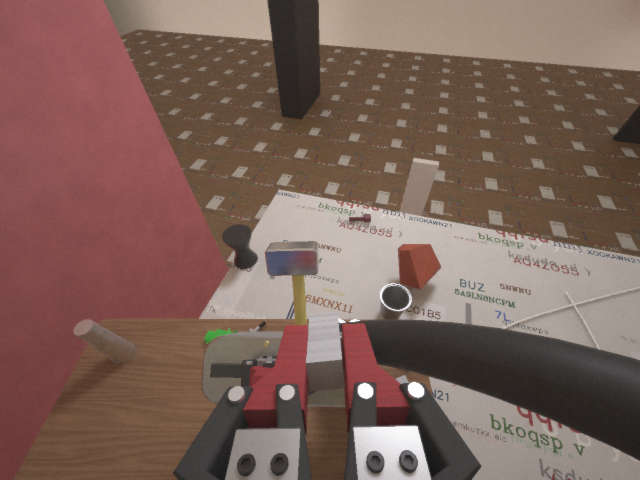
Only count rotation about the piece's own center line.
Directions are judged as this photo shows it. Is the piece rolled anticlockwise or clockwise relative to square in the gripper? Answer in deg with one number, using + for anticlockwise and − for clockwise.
6
